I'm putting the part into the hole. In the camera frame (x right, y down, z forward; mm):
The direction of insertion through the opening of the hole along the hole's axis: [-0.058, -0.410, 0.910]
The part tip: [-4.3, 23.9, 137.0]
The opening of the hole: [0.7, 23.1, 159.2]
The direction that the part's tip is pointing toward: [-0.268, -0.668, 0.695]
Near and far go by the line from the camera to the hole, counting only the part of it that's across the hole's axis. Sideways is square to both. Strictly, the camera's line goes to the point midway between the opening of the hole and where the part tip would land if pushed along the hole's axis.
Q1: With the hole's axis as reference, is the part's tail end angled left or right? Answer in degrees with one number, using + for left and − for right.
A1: -11
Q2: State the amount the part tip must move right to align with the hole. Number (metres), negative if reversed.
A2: 0.006
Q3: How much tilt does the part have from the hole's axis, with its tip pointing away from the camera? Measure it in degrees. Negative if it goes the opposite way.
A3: -20
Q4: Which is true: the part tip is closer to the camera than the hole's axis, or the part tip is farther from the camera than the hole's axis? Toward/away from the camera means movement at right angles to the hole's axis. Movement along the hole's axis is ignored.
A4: closer
